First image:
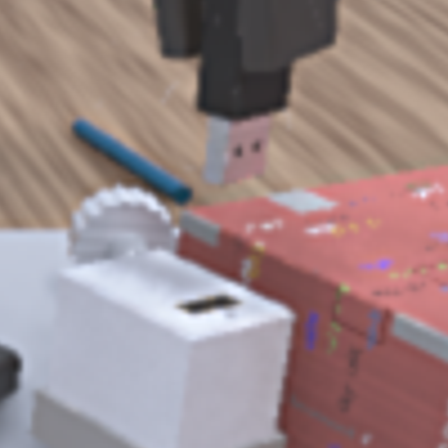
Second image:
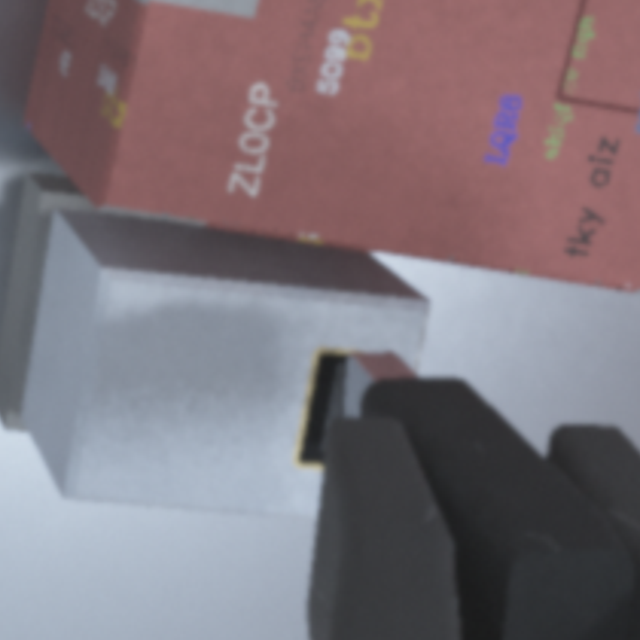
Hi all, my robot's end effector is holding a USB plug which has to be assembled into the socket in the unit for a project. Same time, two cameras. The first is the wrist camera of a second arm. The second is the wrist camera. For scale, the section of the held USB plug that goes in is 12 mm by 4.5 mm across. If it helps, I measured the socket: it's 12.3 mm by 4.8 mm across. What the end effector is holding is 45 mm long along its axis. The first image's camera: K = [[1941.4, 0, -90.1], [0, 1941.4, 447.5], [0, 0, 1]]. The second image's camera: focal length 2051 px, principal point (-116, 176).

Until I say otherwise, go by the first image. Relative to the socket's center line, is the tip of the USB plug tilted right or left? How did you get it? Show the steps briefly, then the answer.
Tip at (234, 177)
10 mm back along its center line: (240, 121)
If it were straight, that would be at (242, 122)
The difference has a component of 2.1 px left
At about 5.81 px/mm, that's 2.1 / 5.81 = 0.4 mm
Its rear end leans asin(0.4 / 10) = 2° that way, so its tip points right
Answer: right
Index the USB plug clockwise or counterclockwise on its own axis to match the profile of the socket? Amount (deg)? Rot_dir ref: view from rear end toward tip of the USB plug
clockwise, 7°
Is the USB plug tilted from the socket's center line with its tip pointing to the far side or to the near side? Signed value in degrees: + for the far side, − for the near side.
-1
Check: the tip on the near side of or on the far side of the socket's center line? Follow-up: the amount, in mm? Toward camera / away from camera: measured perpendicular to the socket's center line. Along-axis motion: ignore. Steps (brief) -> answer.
The first image: tip at (234, 177), socket at (208, 304)
The second image: tip at (366, 412), socket at (329, 409)
Let g be the gap along the axis, d the offset away from the first image's camera, and s the offset to the right in the first image
s ≈ 1.2 mm
In the first image it looks 22.8 mm out along the axis: 0.93 g + 0.36 d = 22.8
In the second image it looks 2.4 mm out along the axis: 0.47 g - 0.88 d + 0.12 s = 2.4
Solving: g = 21.1 mm, d = 8.7 mm
Answer: far side, 8.7 mm
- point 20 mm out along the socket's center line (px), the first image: (224, 197)
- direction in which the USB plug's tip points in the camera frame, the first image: [-0.03, 0.90, 0.43]
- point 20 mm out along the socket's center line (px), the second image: (399, 484)
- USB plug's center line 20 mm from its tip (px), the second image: (441, 500)
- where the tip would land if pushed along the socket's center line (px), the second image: (295, 339)
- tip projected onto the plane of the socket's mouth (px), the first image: (217, 288)
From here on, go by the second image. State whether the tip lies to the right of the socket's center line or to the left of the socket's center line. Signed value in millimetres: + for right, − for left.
-4.0
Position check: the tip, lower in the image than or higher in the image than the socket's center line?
higher
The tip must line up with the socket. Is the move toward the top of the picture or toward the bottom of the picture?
down
